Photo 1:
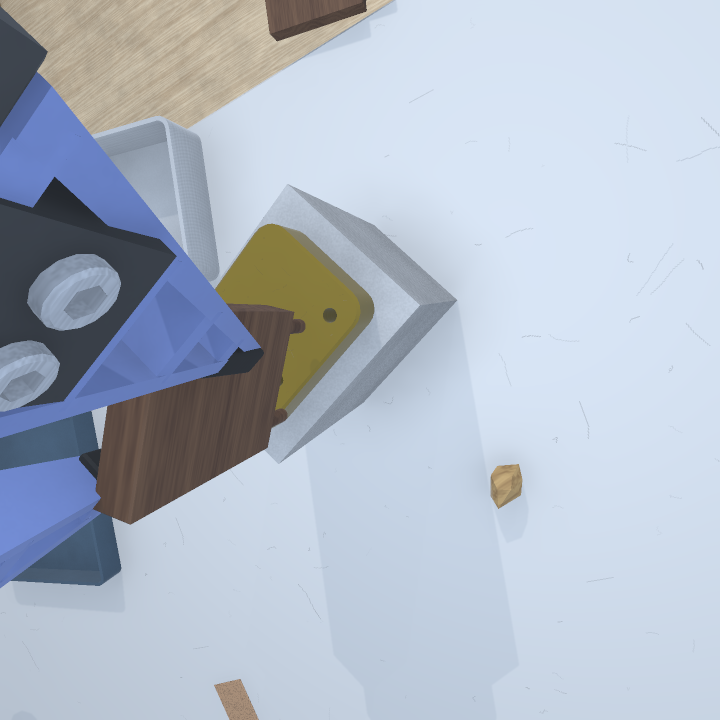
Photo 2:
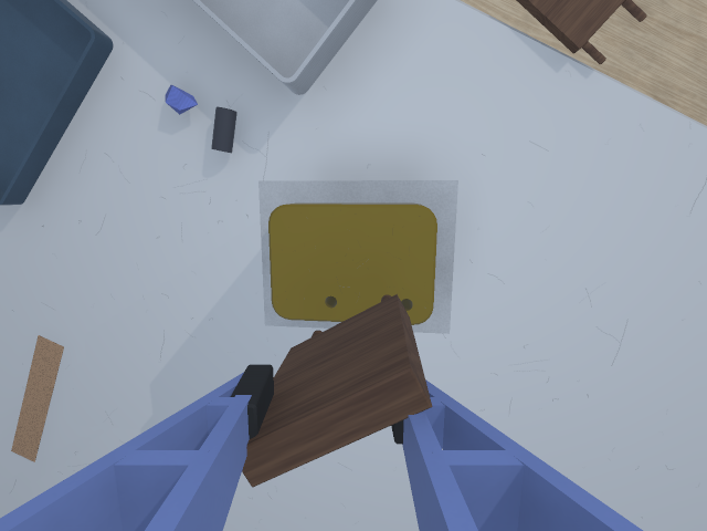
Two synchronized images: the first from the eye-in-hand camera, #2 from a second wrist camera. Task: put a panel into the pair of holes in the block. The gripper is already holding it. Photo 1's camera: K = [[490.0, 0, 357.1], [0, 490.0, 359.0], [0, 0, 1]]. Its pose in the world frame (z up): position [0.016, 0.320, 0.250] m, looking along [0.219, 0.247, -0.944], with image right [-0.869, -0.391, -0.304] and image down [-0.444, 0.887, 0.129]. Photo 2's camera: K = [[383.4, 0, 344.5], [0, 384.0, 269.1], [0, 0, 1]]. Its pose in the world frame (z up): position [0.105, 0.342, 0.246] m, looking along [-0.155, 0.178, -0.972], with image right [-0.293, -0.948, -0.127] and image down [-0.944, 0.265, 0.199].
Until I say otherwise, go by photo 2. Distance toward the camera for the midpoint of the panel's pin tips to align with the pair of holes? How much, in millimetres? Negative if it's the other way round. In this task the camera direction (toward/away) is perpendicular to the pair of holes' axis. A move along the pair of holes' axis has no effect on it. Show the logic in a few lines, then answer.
Photo 2: leading end at [352, 317], pair of holes at [368, 303]
Photo 1: leading end at [291, 371], pair of holes at [302, 348]
Let g be the gap along the axis, d the offset away from photo 2's camera, and s the offset to the right in photo 2
s ≈ -4.2 mm
In photo 2 it looks 6.4 mm out along the axis: 0.29 g + 0.96 d + 0.05 s = 6.4
In photo 1 it looks 5.3 mm out along the axis: 0.42 g - 0.28 d - 0.86 s = 5.3
Solving: g = 7.2 mm, d = 4.7 mm
Answer: +4.7
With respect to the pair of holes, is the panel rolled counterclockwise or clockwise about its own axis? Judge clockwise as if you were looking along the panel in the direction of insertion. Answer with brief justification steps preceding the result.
Across its leading end, its midline runs from [313, 337] to [392, 297]
Matched to the pair of holes, that would run from [307, 316] to [397, 319]
So it's rolled about 29° counterclockwise
Answer: counterclockwise
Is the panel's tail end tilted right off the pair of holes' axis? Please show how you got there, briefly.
Leading end at [352, 317]
50 mm back along its center line: [337, 382]
If it were straight, that would be at [329, 385]
The difference has a component of 7.4 px right
At about 4.22 px/mm, that's 7.4 / 4.22 = 1.8 mm
Its tail end leans asin(1.8 / 50) = 2° that way, so its leading end points left
Answer: yes
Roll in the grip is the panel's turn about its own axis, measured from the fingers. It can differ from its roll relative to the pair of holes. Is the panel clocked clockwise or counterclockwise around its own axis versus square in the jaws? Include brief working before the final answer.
Across its leading end, its midline runs from [313, 337] to [392, 297]
Square in the fingers, that would run from [307, 316] to [397, 318]
So it's rolled about 29° counterclockwise
Answer: counterclockwise
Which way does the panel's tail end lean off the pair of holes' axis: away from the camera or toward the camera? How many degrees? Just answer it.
toward, 1°
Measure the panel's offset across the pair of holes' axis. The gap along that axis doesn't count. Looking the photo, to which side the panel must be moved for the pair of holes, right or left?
Right
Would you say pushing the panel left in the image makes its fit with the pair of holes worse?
Yes
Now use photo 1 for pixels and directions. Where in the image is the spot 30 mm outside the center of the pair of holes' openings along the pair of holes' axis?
[256, 360]
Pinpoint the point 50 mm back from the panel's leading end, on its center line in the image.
[192, 397]
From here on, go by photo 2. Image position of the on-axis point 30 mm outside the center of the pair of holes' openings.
[361, 331]
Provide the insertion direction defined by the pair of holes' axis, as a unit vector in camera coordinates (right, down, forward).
[0.13, -0.20, 0.97]
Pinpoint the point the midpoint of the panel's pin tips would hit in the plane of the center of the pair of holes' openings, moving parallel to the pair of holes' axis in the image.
[354, 311]
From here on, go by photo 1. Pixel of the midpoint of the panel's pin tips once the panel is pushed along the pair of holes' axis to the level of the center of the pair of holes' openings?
[300, 367]
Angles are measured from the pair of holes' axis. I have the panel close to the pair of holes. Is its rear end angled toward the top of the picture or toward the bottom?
Top
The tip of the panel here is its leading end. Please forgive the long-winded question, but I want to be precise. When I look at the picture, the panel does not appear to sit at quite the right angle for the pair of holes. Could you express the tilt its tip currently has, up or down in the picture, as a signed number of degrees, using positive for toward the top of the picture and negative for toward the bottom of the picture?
-2°
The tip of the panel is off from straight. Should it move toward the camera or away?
toward
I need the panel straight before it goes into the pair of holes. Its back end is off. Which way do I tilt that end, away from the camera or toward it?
Away from the camera.
